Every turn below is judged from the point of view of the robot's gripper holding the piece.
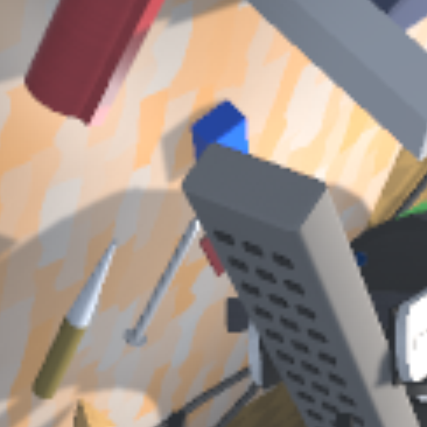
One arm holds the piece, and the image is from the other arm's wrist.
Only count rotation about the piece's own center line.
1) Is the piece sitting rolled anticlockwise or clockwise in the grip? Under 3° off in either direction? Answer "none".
Anticlockwise

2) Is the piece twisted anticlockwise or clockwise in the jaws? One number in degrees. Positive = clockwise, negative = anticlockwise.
-26
